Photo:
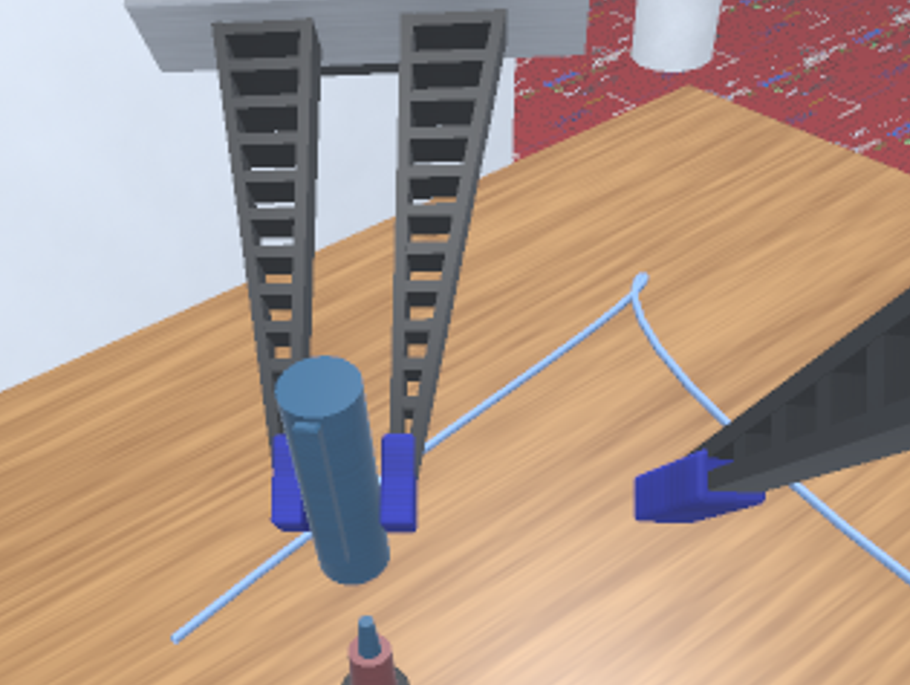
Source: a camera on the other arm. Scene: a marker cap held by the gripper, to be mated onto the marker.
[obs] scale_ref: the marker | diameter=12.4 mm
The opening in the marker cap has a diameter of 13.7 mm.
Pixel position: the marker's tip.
(366, 621)
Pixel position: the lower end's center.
(354, 557)
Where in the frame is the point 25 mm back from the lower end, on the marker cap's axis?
(339, 482)
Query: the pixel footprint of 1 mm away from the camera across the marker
3.1
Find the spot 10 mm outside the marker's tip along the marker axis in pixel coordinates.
(362, 593)
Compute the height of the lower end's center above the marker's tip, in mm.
21
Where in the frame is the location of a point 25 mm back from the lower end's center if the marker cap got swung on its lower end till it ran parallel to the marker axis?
(343, 474)
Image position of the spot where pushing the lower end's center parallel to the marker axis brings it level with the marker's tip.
(362, 617)
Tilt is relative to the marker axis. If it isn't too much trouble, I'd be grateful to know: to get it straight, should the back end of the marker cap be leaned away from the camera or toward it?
Away
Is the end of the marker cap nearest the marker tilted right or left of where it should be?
right
